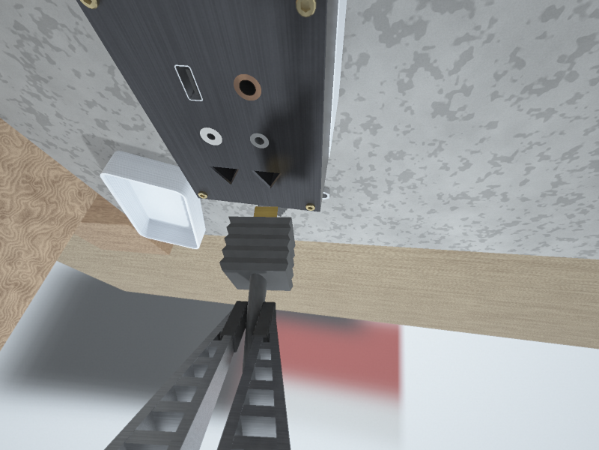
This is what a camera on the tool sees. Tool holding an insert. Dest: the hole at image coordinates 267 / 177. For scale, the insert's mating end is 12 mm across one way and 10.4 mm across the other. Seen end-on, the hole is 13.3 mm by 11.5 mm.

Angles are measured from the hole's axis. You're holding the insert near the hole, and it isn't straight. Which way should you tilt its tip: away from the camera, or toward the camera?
toward
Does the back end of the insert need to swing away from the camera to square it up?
Yes
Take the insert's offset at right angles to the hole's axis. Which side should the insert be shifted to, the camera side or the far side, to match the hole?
The camera side, 12 mm.
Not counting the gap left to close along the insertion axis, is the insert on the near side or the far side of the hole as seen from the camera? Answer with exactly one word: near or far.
far
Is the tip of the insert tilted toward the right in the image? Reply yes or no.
no
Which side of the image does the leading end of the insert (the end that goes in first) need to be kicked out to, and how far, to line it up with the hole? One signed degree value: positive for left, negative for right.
-6°
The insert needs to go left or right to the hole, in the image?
Left
